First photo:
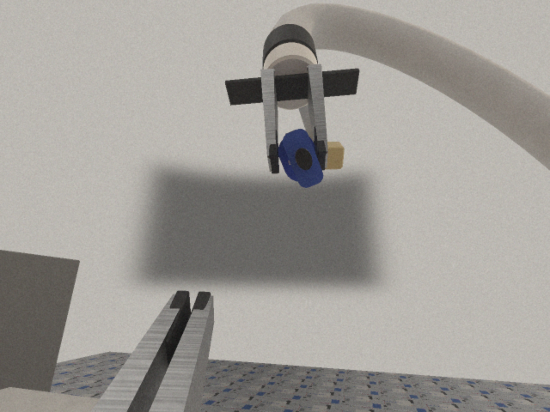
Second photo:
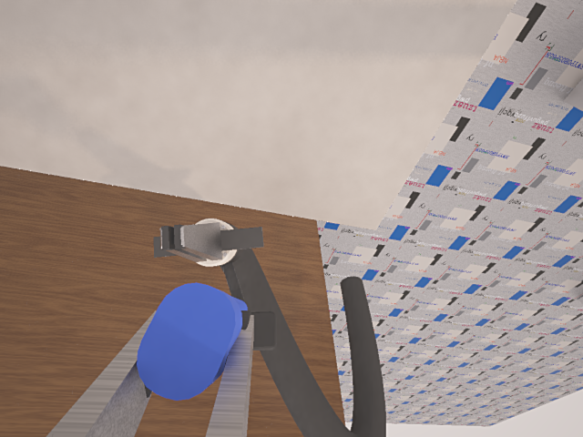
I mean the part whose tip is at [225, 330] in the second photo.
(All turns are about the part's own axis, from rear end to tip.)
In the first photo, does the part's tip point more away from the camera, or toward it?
Toward
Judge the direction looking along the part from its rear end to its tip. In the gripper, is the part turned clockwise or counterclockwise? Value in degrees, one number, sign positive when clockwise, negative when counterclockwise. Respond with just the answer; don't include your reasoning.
18
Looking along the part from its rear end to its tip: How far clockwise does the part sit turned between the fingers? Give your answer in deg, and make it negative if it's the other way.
18
